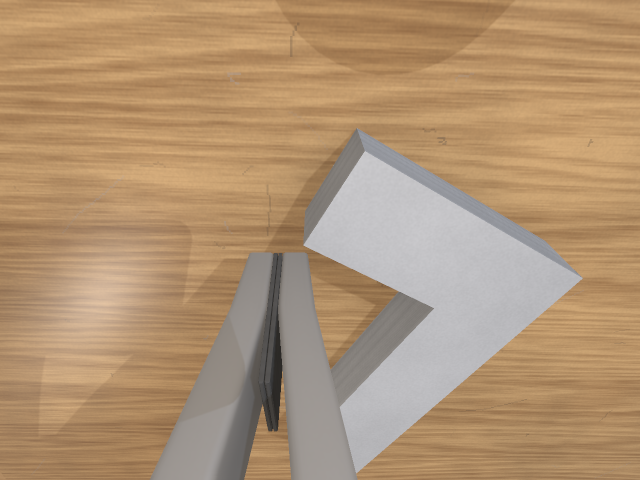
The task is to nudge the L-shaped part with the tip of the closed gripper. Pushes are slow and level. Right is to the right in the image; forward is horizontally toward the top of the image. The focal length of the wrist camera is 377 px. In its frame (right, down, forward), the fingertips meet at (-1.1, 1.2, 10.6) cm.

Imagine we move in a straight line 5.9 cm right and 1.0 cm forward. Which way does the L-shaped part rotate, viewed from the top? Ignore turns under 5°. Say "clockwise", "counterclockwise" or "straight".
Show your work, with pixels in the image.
The push goes from (280, 281) to (496, 252).
In the image, it goes mostly right.
The center of mass is at (404, 327). Projected to the push's height, it's at (407, 340).
The push's line passes above the center of mass.
Pushing right, above the center of mass, turns it clockwise.
Answer: clockwise
